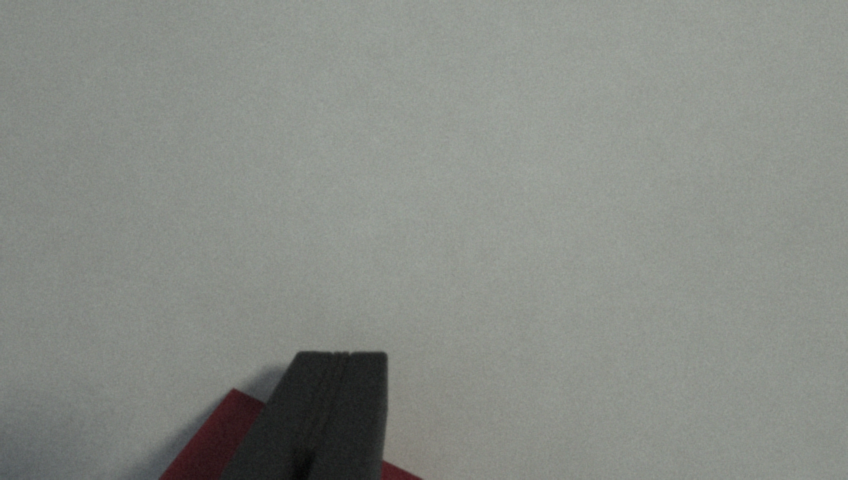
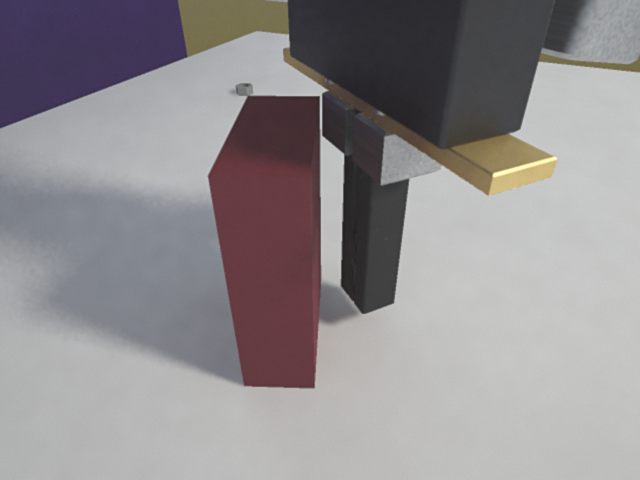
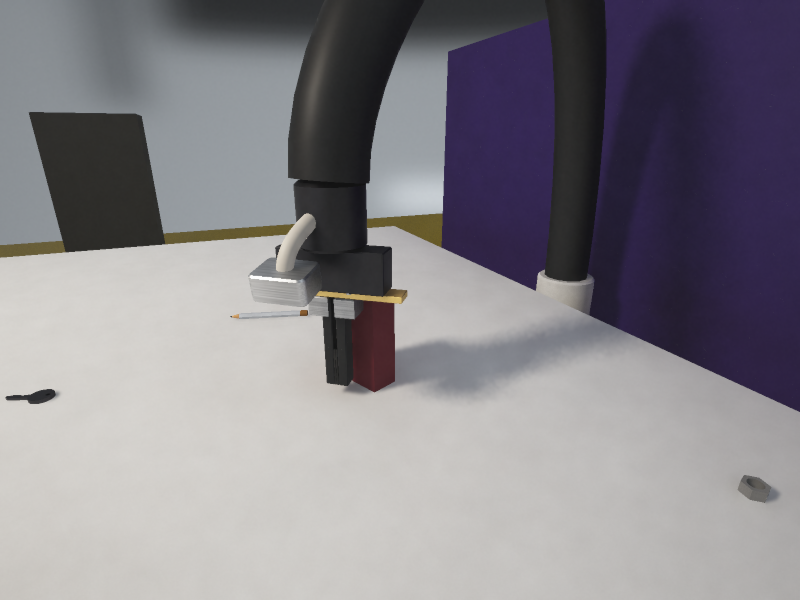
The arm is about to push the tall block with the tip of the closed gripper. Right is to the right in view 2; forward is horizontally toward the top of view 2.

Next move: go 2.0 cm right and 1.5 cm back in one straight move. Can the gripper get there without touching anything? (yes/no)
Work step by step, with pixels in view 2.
Path of the gripper's tip: (366, 294) to (415, 316)
Height above the table: 1.3 cm to 1.3 cm
Nothing is in the way.
Answer: yes
